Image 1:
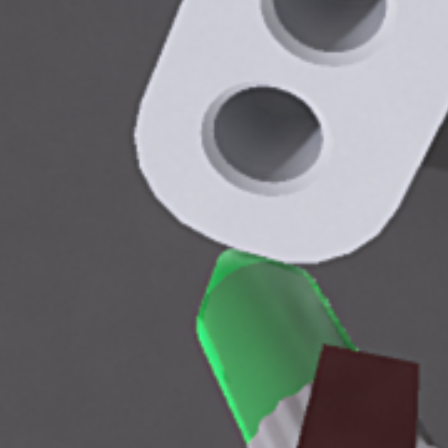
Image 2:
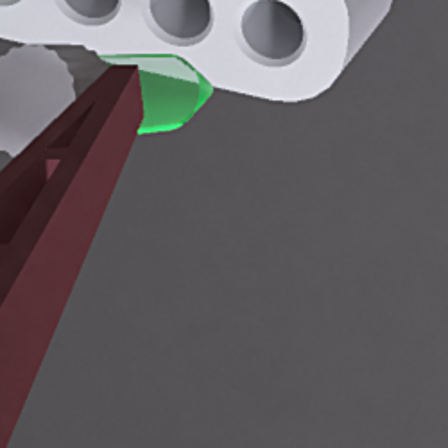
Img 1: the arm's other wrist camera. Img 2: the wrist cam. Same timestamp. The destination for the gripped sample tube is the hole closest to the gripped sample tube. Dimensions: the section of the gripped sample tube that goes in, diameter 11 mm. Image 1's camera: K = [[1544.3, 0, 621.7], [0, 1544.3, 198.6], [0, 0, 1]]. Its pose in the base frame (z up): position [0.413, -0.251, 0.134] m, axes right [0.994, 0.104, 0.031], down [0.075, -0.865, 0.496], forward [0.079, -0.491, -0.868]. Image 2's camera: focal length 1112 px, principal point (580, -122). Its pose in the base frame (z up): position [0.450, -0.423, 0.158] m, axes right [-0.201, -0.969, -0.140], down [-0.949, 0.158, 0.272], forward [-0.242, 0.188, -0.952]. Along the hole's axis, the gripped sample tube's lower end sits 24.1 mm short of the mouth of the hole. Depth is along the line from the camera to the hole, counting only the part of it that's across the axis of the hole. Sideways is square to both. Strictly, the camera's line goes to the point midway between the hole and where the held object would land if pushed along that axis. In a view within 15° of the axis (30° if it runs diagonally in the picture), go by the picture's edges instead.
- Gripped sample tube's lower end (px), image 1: (232, 261)
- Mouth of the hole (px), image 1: (266, 139)
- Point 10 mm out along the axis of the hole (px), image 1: (249, 186)
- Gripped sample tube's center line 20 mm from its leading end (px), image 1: (294, 378)
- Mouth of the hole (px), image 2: (269, 31)
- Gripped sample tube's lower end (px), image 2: (205, 89)
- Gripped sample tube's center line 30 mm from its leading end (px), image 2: (71, 97)
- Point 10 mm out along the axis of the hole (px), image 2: (245, 55)
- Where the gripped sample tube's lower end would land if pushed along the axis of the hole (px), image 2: (268, 26)
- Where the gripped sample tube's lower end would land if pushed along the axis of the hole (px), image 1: (275, 140)
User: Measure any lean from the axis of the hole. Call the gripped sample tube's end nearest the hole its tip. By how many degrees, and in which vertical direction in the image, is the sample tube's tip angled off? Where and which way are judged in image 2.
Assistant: 22° down
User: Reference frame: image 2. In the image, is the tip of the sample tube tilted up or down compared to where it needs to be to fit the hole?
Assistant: down
